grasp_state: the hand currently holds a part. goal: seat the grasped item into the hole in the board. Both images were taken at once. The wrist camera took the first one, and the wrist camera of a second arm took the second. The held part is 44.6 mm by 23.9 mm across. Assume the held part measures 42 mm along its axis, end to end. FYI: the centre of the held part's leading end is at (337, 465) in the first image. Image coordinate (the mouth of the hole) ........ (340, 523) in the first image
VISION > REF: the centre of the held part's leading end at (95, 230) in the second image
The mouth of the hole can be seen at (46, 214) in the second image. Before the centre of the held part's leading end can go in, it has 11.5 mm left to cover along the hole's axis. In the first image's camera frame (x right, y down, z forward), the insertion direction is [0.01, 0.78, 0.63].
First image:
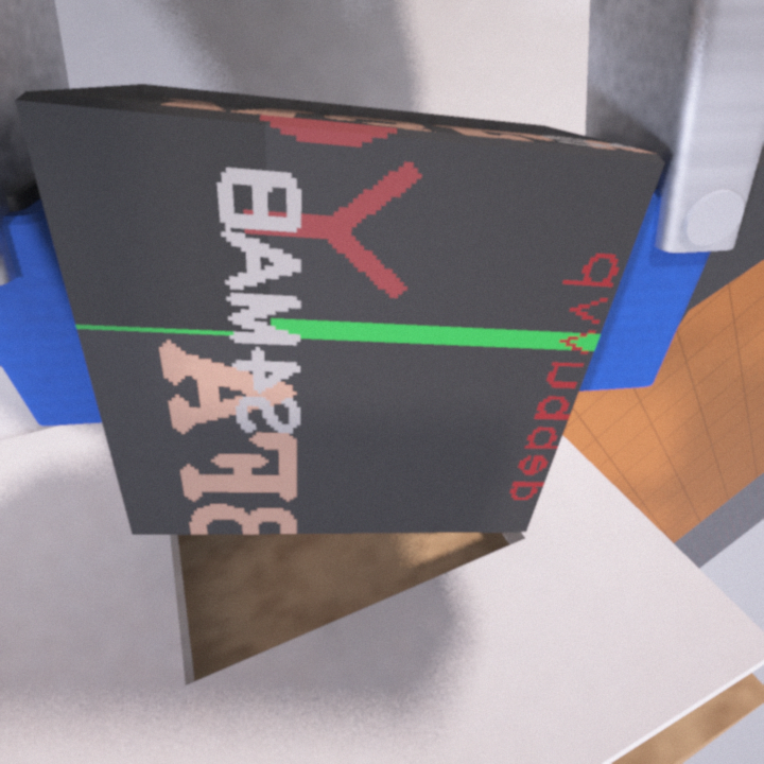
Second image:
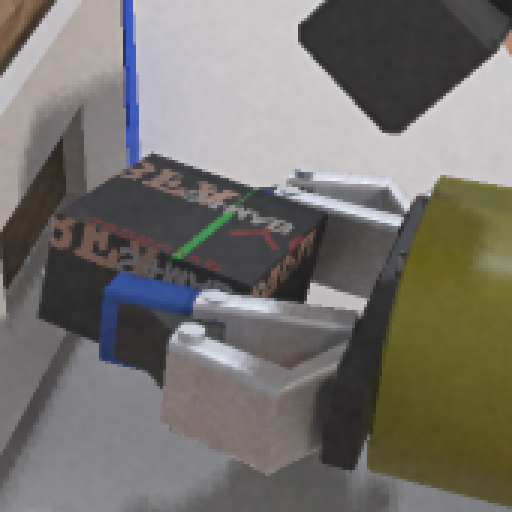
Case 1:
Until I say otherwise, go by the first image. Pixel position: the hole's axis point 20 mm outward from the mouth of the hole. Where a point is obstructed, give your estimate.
(329, 426)

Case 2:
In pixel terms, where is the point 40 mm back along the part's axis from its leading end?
(357, 135)

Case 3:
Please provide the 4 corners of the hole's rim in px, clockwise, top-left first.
(167, 510), (438, 422), (526, 538), (185, 685)

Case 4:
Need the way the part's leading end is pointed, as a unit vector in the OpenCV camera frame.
[-0.09, 0.84, 0.53]

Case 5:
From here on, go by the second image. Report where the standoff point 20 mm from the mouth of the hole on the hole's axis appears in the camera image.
(134, 232)

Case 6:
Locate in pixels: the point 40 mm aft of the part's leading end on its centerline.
(272, 297)

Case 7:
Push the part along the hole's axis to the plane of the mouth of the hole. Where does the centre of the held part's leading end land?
(45, 220)

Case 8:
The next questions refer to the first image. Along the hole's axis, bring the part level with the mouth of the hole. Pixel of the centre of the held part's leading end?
(343, 516)

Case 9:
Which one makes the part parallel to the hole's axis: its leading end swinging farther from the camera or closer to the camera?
Farther

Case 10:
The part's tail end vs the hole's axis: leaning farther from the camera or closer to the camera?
Farther

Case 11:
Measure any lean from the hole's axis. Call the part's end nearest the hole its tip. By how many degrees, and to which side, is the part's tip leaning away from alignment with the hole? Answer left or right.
7 degrees, left

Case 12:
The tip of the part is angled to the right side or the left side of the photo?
It is angled to the left side.

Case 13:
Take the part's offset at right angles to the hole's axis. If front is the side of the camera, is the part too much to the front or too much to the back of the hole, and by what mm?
Too much to the back, 1.3 mm.

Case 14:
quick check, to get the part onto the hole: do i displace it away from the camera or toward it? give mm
toward the camera, 1.3 mm

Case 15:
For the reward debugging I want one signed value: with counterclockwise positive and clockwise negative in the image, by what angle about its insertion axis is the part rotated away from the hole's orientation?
-19°

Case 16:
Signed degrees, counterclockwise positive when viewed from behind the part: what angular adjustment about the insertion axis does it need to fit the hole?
+19
